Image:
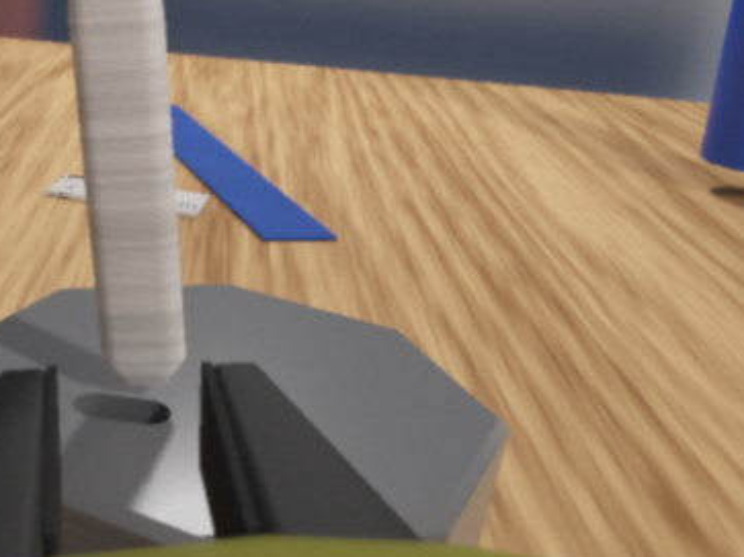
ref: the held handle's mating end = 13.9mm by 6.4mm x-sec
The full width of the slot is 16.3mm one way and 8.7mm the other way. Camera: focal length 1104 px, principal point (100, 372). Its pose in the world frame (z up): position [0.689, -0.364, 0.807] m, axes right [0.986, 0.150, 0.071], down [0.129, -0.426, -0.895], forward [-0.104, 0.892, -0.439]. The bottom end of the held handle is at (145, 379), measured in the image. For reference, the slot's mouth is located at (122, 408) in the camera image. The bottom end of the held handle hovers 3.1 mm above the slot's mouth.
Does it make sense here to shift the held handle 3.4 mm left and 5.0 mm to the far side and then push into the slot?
Not yet. That move goes the wrong way. Tilt the held handle's tail end 9.3 deg right, pivoting on its leading end. Shift the held handle 3.4 mm left and 5.0 mm to the near side. Then push it straight in.

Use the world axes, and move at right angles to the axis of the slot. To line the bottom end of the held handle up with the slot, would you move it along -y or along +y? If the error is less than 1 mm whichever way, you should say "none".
-y

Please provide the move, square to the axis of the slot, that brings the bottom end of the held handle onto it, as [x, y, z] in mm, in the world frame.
[-2.9, -5.2, 0.0]

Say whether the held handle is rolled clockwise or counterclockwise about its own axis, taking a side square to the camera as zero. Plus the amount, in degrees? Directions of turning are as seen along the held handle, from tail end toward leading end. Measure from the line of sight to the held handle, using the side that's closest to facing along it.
clockwise, 9.4 deg

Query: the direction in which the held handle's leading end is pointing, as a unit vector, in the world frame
[0.16, 0.00, -0.99]

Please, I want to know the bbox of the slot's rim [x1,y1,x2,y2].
[72, 393, 171, 424]

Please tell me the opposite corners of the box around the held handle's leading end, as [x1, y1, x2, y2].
[120, 374, 170, 385]

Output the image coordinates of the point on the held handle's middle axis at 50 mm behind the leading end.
(120, 72)

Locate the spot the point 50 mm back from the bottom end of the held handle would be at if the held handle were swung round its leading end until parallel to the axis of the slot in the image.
(175, 73)

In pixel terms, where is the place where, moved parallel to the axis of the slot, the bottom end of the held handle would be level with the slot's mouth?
(143, 396)

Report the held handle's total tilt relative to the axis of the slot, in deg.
9.3 deg
